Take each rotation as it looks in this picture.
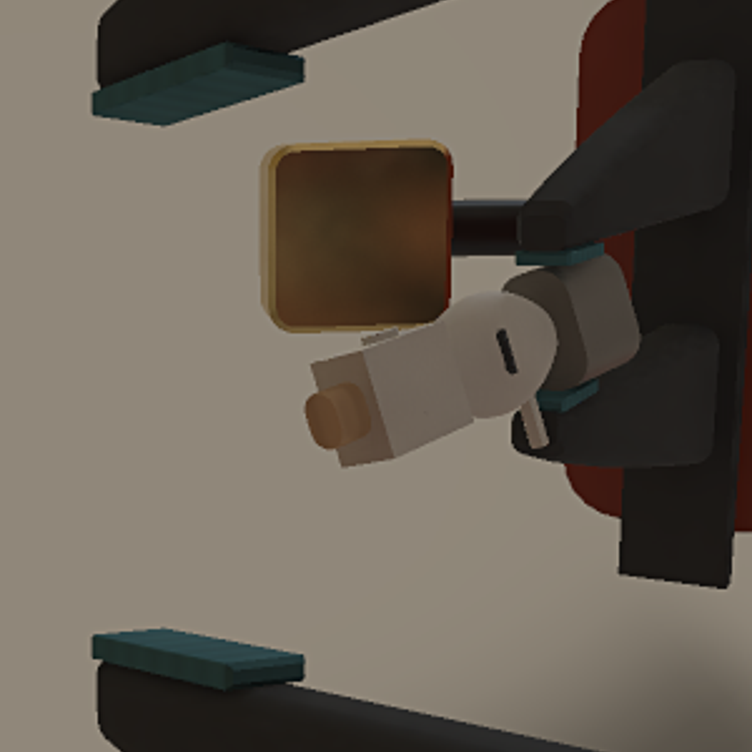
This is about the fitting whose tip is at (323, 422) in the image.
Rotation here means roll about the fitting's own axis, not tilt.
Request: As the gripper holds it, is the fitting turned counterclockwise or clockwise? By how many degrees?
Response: Counterclockwise, 17°
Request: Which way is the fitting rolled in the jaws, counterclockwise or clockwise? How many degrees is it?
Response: Counterclockwise, 17°
